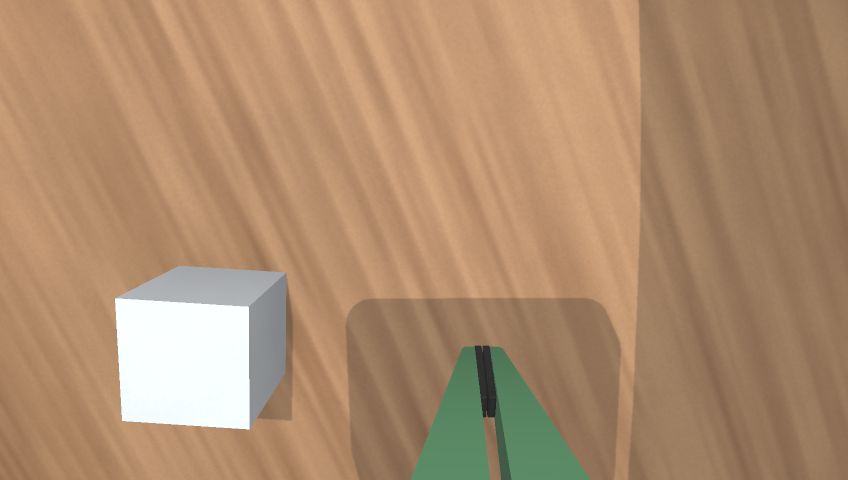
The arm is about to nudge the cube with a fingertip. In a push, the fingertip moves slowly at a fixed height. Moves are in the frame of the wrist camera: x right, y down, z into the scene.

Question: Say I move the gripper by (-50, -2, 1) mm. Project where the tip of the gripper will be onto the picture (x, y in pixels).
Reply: (255, 343)

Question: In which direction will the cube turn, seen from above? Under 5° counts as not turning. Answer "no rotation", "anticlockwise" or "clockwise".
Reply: no rotation
